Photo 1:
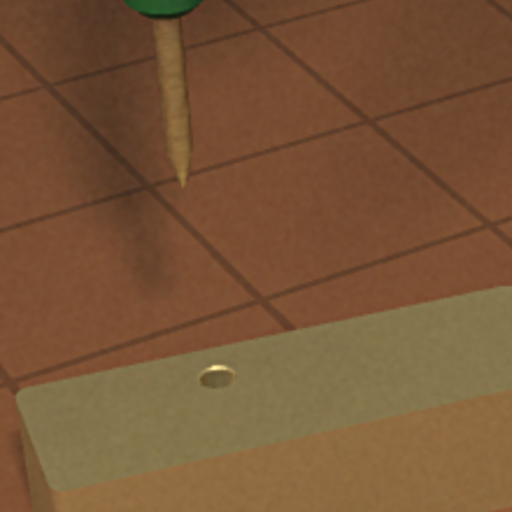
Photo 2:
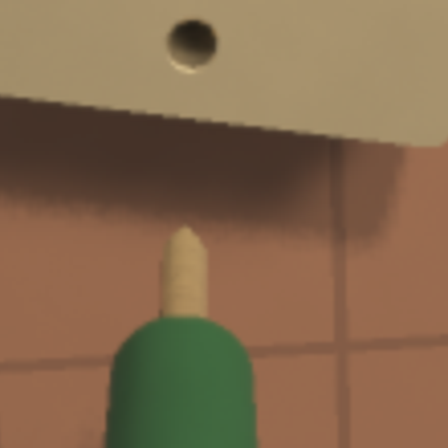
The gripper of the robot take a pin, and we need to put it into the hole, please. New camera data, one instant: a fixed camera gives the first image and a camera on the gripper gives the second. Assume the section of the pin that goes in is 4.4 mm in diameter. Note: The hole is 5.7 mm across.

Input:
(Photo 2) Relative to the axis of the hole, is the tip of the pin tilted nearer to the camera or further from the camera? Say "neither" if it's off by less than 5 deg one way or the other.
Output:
neither
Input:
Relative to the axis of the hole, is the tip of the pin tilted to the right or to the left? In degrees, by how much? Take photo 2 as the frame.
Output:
1 deg right
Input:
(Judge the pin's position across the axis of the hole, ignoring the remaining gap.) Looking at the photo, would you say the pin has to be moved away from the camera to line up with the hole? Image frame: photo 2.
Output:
No
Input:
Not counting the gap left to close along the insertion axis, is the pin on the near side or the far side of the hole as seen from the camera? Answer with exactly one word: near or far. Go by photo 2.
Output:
far
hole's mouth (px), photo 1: (217, 377)
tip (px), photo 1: (183, 186)
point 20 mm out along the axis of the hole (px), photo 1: (206, 275)
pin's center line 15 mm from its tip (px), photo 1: (175, 105)
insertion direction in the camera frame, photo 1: [-0.04, 0.83, 0.56]
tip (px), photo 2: (184, 229)
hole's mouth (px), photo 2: (192, 45)
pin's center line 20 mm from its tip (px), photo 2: (183, 311)
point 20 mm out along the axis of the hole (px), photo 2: (193, 101)
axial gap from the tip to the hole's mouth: 31.3 mm
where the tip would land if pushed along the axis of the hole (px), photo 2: (182, 127)
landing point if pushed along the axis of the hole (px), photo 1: (200, 346)
